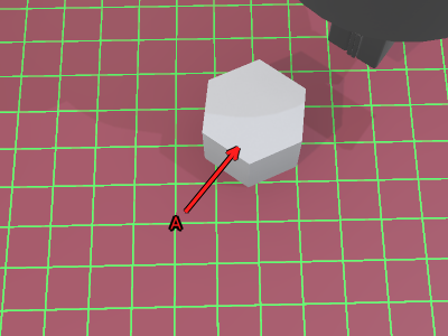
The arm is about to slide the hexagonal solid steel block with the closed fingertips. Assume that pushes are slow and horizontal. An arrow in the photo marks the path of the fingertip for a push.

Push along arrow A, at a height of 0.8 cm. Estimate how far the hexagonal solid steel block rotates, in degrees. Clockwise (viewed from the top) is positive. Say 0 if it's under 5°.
0
